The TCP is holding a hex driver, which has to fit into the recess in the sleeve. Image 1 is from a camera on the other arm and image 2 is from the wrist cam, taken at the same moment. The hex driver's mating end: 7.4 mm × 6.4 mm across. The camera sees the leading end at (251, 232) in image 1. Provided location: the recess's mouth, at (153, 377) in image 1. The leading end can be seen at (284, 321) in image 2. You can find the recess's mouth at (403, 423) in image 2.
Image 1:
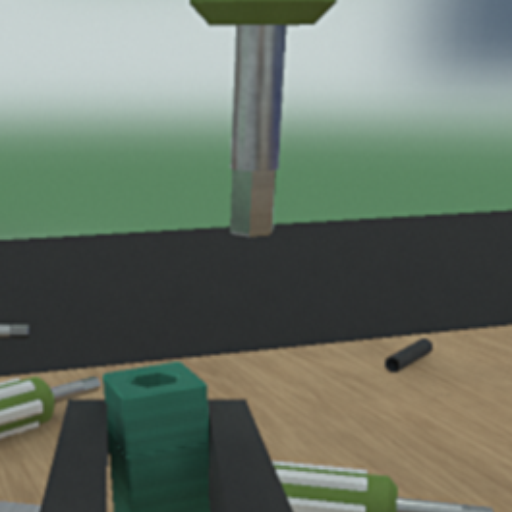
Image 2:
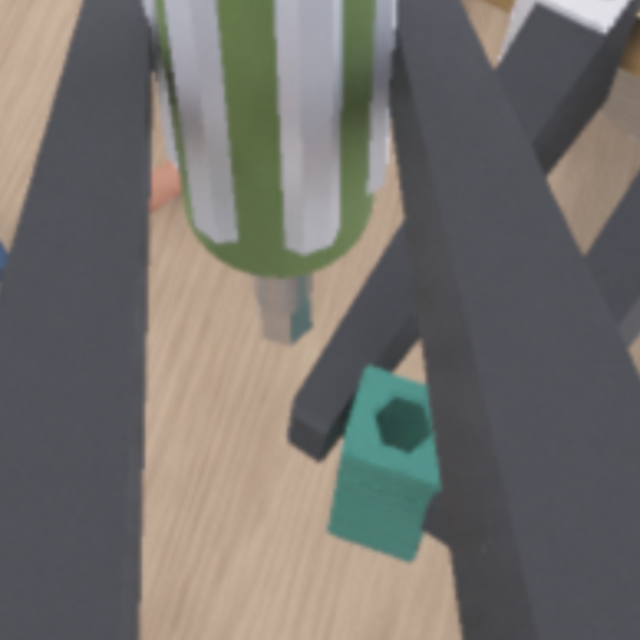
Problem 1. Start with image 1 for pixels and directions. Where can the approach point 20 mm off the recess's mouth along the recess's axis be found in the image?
(145, 255)
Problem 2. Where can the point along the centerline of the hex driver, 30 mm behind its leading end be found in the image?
(261, 28)
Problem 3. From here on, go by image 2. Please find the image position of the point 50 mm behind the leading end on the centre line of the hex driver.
(274, 110)
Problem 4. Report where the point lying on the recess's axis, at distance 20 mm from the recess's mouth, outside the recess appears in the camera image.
(417, 369)
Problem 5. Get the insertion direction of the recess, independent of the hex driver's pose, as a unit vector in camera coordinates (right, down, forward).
[0.01, 0.59, 0.81]
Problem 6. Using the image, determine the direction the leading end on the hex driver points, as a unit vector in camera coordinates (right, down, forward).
[0.06, 0.63, 0.78]
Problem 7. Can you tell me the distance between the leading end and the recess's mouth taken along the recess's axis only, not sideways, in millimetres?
21 mm
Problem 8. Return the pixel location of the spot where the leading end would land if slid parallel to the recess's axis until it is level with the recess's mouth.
(279, 381)
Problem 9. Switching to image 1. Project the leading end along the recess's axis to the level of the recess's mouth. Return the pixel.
(254, 361)
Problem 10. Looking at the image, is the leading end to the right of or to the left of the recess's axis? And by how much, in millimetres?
right, 16 mm
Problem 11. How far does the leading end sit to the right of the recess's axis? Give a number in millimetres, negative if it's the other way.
+16
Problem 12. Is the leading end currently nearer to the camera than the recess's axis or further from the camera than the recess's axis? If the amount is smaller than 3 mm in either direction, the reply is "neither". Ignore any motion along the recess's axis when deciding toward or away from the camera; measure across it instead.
further
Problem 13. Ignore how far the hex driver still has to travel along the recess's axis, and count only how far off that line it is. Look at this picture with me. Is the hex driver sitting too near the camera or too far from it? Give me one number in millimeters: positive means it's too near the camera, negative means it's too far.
-6 mm
